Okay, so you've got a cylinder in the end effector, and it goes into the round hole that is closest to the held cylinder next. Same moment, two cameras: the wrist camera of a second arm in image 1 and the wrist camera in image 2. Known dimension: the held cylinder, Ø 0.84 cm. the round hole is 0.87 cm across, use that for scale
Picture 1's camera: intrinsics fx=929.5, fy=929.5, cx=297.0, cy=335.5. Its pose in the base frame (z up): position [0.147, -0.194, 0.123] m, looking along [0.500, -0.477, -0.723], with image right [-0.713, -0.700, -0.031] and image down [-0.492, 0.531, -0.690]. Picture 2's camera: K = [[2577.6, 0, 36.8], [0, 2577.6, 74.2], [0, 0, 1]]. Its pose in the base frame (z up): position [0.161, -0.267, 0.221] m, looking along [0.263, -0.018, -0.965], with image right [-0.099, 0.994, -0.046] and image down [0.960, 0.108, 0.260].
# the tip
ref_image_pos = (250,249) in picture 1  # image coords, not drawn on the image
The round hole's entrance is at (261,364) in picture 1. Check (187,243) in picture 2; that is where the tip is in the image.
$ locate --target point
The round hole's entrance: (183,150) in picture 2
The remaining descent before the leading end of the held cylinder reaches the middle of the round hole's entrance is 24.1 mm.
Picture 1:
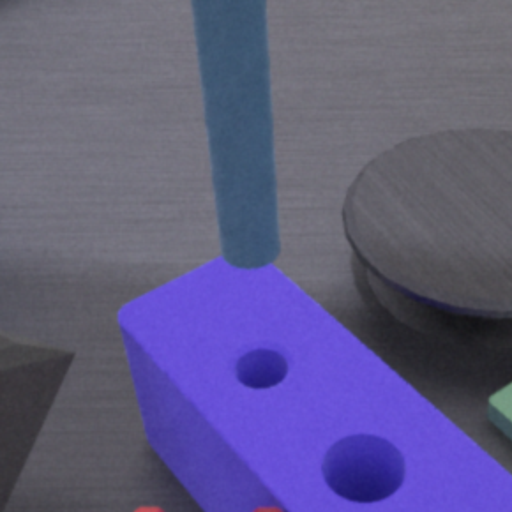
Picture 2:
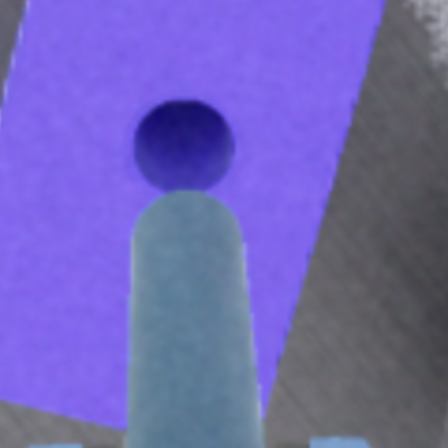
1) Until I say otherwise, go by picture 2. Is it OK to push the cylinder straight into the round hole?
Yes. It's lined up and straight, so push it straight in.
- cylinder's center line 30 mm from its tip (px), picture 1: (233,54)
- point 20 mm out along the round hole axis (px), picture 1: (252,271)
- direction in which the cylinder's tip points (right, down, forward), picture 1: [0.03, 0.69, 0.73]
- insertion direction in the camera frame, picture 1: [0.03, 0.69, 0.72]
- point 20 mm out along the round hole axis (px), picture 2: (186,225)
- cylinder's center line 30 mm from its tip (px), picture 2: (193,393)
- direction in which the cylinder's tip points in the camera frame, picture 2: [0.04, -0.26, 0.97]
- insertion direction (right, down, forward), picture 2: [0.05, -0.26, 0.96]
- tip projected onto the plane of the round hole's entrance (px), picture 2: (184,150)
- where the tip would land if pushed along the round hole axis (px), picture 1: (260,364)
